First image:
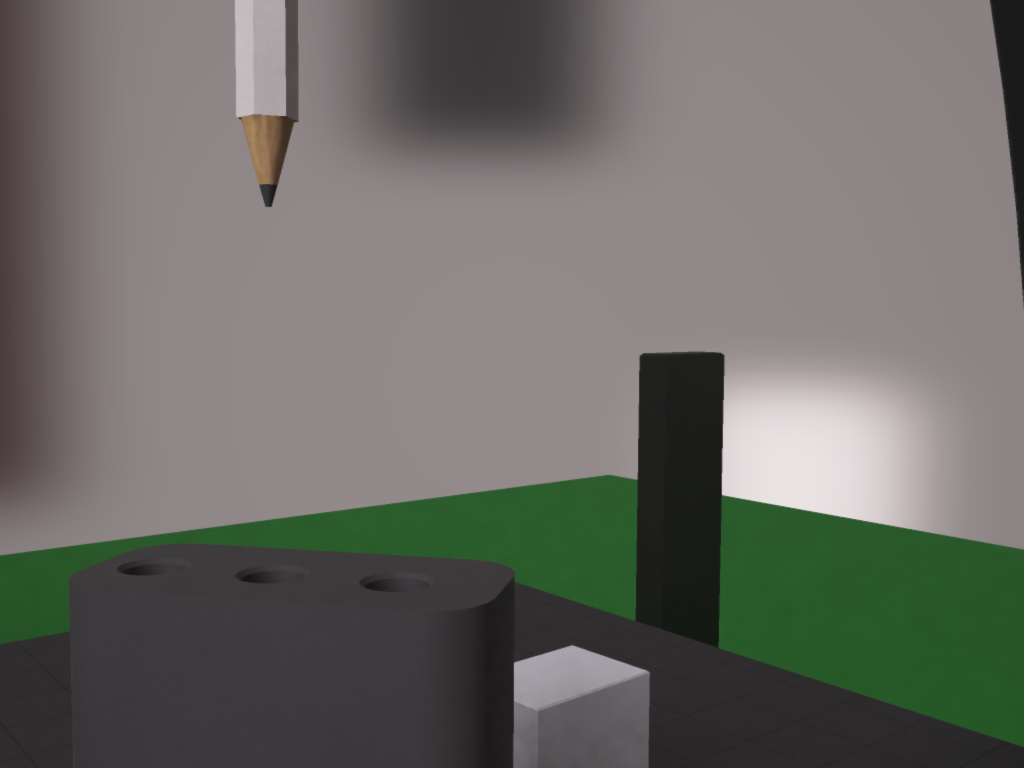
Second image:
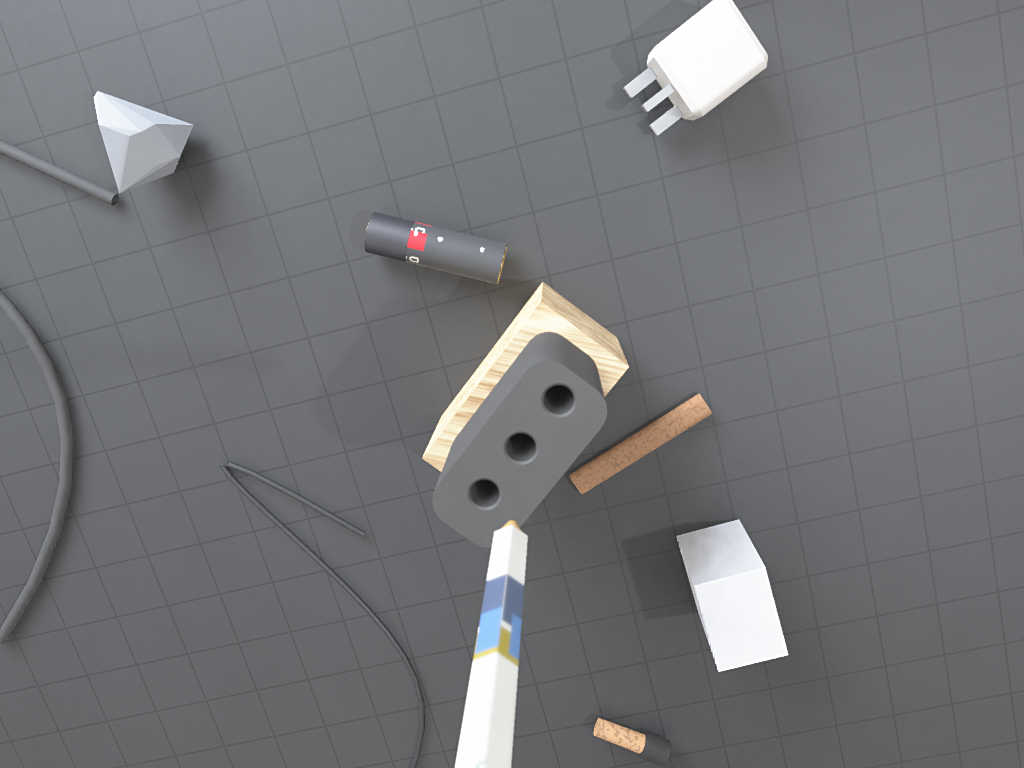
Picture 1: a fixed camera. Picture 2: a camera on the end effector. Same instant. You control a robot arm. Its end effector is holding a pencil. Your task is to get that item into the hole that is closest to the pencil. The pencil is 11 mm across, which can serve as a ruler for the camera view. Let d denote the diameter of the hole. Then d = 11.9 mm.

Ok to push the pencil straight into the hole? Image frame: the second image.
Yes. It's lined up and straight, so push it straight in.
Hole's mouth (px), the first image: (273, 573)
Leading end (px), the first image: (268, 206)
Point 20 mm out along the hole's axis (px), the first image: (271, 466)
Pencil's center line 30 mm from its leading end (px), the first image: (267, 37)
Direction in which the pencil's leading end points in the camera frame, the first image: [-0.01, 1.00, 0.07]
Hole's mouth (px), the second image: (521, 448)
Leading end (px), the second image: (512, 520)
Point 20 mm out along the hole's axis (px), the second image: (518, 466)
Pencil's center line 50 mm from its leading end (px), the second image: (502, 605)
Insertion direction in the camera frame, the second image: [0.05, -0.25, 0.97]
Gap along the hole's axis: 67.4 mm
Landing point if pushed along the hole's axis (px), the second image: (521, 447)
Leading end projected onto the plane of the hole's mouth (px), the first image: (272, 573)
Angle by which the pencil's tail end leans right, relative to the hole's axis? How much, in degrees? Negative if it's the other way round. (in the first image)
0
